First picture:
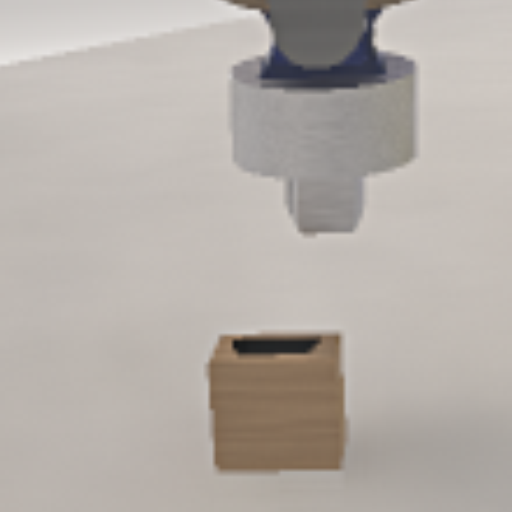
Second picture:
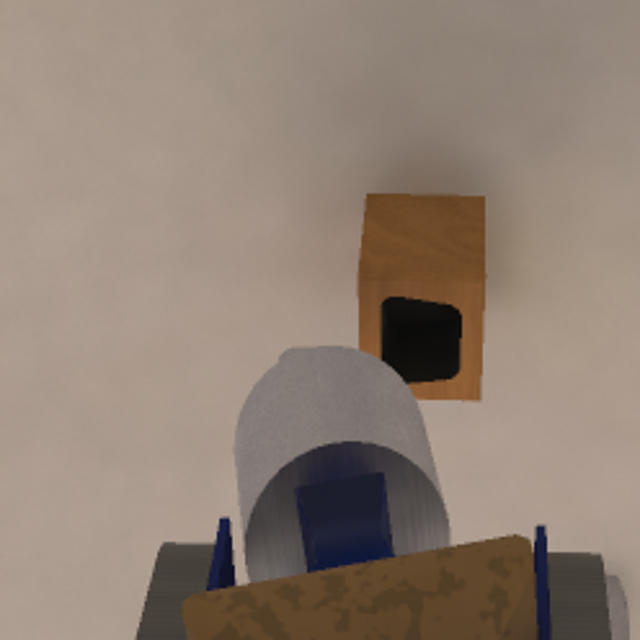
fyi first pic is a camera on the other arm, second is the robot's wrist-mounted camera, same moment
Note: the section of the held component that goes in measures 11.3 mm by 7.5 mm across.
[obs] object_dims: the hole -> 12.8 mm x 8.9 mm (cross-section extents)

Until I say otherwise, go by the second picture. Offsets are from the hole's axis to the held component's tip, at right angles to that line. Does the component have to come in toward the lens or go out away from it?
out

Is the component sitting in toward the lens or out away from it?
in

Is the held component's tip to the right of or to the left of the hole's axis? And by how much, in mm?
Left, 10.4 mm

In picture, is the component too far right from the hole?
No

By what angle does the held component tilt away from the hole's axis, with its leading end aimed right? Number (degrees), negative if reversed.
-11

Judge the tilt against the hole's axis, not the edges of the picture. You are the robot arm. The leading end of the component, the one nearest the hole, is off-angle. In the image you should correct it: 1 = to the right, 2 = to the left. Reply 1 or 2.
1

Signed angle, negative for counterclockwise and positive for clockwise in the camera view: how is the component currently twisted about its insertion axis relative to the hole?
-5°

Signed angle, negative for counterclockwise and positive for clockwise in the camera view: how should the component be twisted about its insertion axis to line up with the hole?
5°

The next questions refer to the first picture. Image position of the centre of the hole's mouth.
(275, 345)

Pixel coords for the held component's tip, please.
(327, 224)

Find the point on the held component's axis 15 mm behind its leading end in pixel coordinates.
(324, 125)

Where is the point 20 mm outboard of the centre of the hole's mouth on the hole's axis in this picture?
(268, 204)

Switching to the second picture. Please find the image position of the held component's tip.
(318, 380)

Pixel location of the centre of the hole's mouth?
(420, 342)

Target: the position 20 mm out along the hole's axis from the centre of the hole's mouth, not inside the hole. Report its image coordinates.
(414, 471)

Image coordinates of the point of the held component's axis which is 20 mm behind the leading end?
(344, 524)

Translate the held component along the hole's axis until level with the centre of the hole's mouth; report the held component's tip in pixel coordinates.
(330, 288)

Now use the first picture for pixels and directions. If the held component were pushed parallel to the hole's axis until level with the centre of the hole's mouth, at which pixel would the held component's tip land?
(331, 325)
